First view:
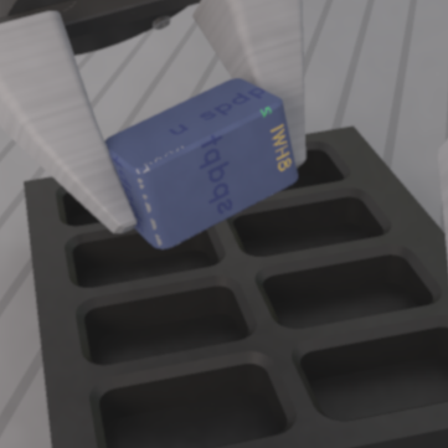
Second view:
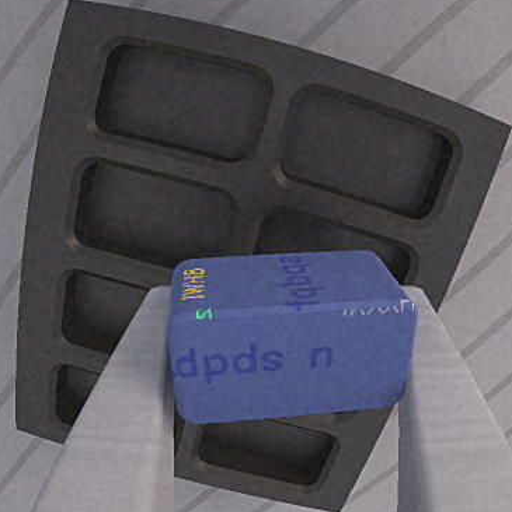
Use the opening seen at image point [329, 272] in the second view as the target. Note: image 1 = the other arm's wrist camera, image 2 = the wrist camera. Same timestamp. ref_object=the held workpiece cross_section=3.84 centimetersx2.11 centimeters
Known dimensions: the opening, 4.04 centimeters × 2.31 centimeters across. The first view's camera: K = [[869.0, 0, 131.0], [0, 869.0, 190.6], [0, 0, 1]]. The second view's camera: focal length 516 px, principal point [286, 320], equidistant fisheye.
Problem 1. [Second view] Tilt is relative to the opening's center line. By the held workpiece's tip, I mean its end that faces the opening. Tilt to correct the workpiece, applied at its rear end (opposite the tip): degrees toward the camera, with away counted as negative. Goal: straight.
5°

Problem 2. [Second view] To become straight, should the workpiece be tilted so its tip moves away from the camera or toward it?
It should be tilted so its tip moves away from the camera.

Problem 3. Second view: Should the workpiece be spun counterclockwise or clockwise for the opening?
Clockwise

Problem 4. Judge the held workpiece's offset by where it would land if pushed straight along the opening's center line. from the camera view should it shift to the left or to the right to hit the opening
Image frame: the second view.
to the right

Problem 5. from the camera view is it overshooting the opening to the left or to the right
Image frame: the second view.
to the left

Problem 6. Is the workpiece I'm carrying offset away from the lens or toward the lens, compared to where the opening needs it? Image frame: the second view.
It's offset toward the lens.

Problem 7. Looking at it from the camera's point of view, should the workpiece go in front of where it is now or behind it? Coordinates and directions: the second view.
behind

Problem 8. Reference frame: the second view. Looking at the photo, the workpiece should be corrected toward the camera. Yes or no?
No

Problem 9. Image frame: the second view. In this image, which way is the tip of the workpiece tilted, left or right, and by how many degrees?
Left, 8 degrees

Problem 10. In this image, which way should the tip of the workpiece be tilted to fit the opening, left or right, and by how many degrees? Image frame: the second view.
Right, 8 degrees
